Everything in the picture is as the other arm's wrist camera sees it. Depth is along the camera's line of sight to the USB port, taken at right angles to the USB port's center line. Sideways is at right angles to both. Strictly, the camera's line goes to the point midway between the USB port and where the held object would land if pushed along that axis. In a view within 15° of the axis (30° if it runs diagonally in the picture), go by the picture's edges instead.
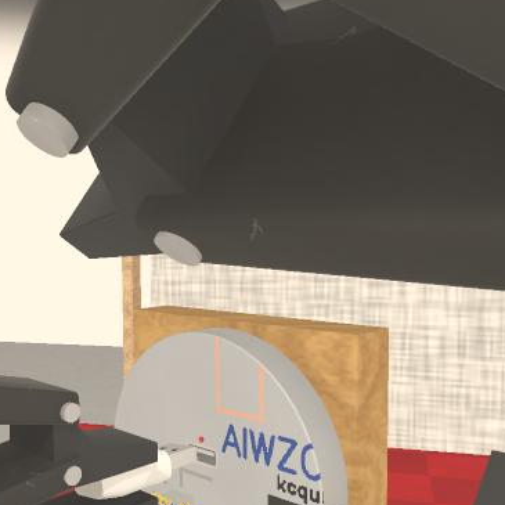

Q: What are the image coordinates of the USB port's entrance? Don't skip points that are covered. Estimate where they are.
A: (201, 454)
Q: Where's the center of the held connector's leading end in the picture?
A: (183, 451)
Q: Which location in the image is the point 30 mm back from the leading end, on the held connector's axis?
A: (102, 479)
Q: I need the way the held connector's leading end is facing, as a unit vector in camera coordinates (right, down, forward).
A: [0.73, -0.07, 0.68]
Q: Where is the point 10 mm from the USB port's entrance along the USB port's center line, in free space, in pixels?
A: (180, 462)
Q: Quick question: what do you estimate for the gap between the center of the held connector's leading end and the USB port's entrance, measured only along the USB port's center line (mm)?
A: 19.0 mm
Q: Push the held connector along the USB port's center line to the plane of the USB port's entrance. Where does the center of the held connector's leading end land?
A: (225, 437)
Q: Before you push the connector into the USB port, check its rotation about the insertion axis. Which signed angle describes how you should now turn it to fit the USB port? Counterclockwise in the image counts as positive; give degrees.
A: -9°
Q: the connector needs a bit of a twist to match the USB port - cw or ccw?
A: cw
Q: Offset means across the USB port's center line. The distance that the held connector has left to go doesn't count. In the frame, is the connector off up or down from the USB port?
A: up
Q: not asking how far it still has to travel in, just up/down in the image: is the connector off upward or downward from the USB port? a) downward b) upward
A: b
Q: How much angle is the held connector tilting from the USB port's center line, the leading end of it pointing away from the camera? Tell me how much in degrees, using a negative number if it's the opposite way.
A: -2
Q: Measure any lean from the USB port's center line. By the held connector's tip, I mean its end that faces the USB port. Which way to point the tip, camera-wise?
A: Away from the camera.
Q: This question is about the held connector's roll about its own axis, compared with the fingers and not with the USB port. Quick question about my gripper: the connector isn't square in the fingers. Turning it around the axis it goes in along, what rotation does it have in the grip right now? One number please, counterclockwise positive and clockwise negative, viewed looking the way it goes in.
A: 9°
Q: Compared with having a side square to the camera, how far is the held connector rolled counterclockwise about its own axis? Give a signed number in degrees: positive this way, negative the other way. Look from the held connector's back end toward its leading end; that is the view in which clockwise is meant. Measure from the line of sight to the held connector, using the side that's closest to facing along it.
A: -17
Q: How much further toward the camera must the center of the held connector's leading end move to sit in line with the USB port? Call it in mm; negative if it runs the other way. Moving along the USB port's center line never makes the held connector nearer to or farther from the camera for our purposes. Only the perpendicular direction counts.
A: -13.0
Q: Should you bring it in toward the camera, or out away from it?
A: Out away from it
